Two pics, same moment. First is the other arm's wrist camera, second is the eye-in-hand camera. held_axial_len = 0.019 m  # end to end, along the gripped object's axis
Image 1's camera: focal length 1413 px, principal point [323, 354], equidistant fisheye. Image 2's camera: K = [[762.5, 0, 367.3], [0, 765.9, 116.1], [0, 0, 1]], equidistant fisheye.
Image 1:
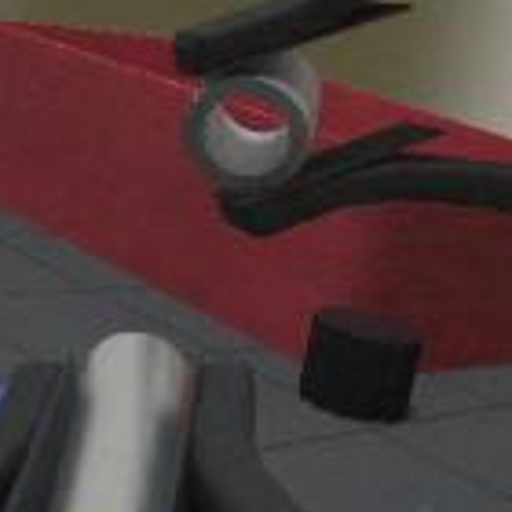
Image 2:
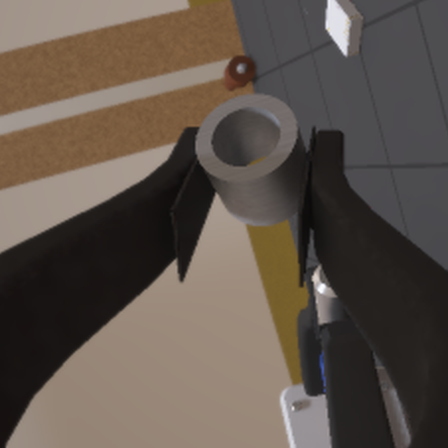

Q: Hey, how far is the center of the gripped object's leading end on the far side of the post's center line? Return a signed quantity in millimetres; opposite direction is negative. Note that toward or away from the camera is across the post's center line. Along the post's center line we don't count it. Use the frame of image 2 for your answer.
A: -16.6
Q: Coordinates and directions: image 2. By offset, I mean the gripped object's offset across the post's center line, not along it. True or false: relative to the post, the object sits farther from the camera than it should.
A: False
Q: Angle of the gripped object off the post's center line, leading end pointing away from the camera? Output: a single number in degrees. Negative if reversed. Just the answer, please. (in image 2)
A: 9
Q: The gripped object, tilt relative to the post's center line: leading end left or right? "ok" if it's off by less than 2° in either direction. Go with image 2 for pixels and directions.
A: right
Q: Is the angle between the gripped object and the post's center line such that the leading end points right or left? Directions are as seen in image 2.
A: right
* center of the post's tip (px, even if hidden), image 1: [136, 375]
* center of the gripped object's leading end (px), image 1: [246, 136]
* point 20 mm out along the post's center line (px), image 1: [145, 319]
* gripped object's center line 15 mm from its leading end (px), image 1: [257, 104]
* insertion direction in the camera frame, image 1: [0.05, 0.40, -0.92]
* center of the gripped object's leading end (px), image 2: [267, 183]
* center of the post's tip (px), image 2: [335, 274]
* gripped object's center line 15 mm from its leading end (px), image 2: [250, 147]
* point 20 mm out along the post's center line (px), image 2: [331, 234]
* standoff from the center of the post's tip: 63.2 mm
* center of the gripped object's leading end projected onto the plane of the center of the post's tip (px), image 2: [293, 326]
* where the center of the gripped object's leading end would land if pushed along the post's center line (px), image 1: [247, 259]
